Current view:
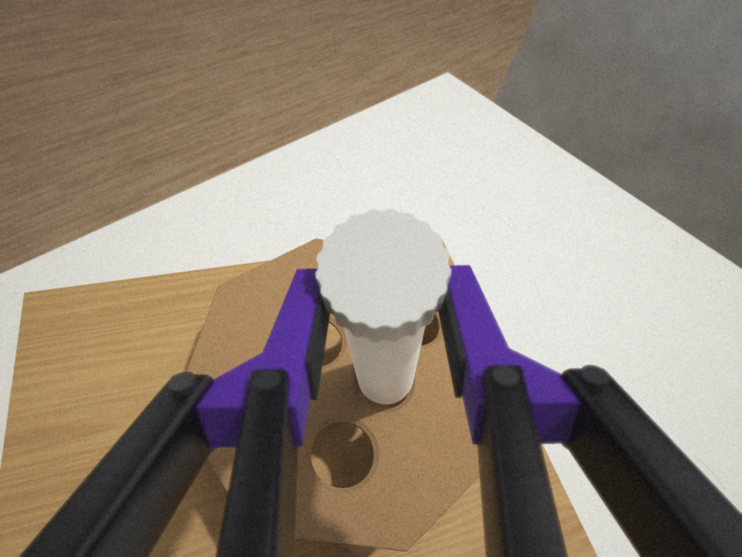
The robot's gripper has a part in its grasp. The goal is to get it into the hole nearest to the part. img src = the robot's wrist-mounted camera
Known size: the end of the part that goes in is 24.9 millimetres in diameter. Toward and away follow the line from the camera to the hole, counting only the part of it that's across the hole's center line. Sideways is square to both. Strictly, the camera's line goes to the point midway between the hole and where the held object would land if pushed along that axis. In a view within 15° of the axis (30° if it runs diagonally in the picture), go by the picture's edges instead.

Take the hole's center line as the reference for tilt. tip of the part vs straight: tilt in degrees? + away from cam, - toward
+13°

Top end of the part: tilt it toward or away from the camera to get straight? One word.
away

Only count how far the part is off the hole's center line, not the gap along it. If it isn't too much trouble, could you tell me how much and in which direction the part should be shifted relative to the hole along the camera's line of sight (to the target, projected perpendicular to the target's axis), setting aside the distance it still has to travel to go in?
1 mm away from the camera

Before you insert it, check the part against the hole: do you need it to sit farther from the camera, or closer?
Farther

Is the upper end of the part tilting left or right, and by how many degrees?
Left, 7 degrees

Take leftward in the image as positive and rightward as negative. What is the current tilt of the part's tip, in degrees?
-7°

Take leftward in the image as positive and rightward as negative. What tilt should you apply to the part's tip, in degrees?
7°
